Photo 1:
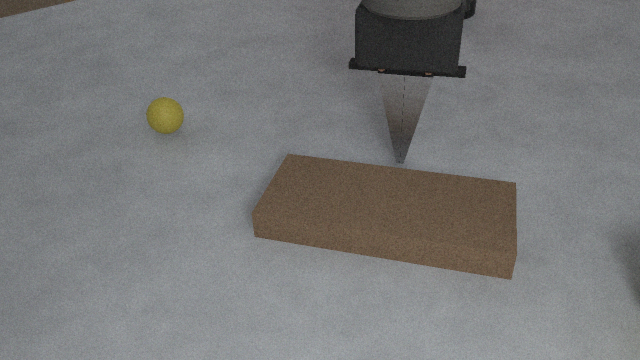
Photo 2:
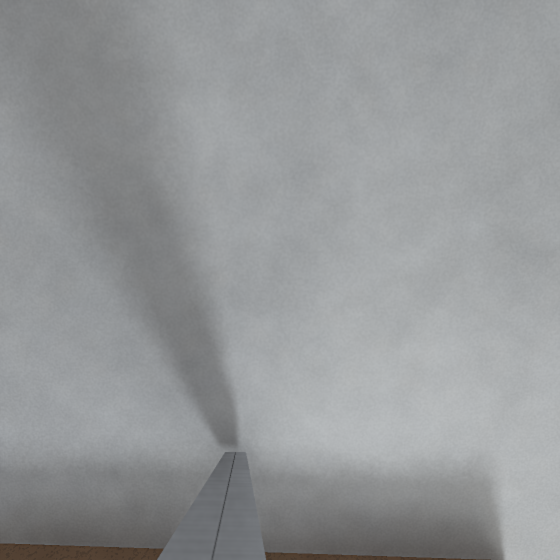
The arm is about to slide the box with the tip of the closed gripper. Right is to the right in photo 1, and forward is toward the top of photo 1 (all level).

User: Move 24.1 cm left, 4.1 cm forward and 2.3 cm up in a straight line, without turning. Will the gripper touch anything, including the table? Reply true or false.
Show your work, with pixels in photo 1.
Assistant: Path of the gripper's tip: [400, 161] to [120, 120]
Height above the table: 0.4 cm to 2.8 cm
Nothing is in the way.
Answer: false
